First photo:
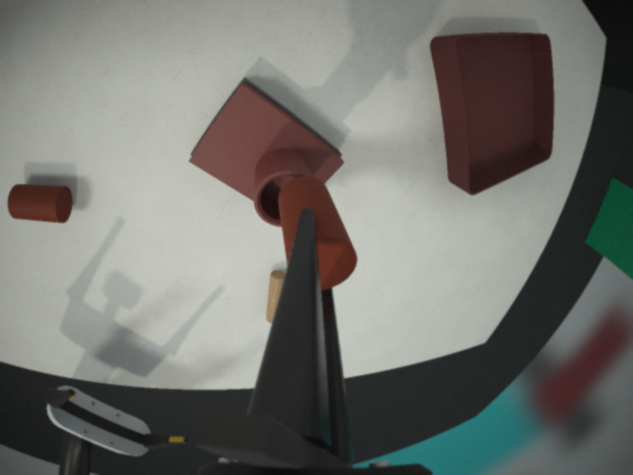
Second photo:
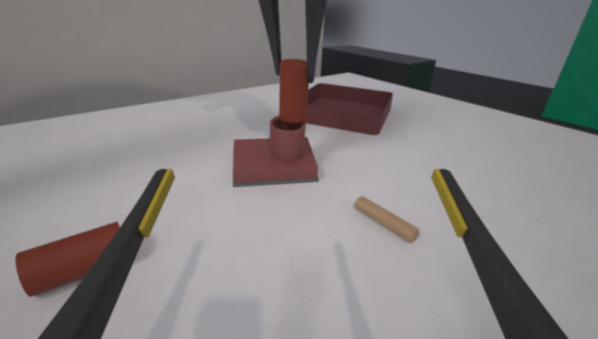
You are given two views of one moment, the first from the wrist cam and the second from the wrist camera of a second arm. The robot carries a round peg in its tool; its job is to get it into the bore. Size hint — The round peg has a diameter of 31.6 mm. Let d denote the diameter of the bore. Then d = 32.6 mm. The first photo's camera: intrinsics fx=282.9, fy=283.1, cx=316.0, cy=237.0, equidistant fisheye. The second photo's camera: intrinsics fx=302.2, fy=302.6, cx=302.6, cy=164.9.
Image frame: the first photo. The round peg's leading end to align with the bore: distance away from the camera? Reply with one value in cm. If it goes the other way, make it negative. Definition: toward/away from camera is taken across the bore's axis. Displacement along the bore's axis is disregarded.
0.03
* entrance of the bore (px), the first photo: [286, 200]
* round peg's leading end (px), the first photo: [304, 199]
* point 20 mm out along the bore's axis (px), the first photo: [289, 218]
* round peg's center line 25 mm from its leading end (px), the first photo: [310, 221]
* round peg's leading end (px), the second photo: [292, 116]
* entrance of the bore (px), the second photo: [287, 122]
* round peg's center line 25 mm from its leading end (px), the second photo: [293, 95]
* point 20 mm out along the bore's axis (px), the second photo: [288, 106]
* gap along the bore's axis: 0.35 cm
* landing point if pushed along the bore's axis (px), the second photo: [292, 118]
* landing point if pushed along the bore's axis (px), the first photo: [303, 196]
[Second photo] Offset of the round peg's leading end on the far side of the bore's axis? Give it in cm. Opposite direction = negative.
0.96
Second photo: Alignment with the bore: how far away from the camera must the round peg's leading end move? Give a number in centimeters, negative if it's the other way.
-0.96
